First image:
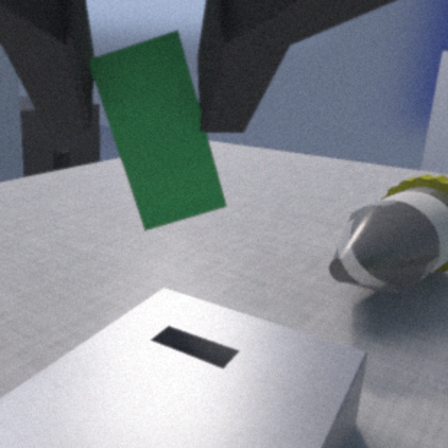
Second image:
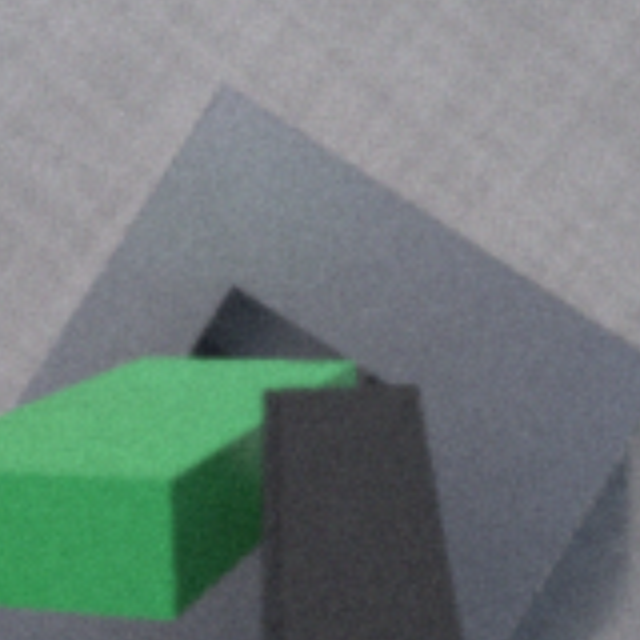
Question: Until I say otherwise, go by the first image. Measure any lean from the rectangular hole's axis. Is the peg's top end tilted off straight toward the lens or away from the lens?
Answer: Toward the lens, 3 degrees.
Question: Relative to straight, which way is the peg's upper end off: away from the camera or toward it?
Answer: Its upper end is off toward the camera.
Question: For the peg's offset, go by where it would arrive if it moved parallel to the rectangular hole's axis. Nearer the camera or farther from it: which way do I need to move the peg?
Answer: Nearer the camera.
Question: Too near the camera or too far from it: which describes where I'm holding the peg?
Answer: Too far from it.
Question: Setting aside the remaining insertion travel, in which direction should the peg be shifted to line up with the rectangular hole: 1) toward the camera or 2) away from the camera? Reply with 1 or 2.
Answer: 1
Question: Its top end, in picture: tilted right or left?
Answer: left
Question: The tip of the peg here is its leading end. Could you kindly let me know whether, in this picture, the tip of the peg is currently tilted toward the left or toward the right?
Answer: The tip is tilted toward the right.
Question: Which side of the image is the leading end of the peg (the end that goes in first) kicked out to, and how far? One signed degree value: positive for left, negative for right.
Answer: -18°
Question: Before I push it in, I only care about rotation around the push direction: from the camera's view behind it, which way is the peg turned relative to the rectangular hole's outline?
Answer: Counterclockwise
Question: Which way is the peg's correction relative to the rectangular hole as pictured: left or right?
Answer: Right
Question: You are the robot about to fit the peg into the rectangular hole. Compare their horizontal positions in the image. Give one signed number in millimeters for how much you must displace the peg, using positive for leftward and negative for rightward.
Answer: -3.3 mm
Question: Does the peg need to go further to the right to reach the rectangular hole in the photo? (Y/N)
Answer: Y
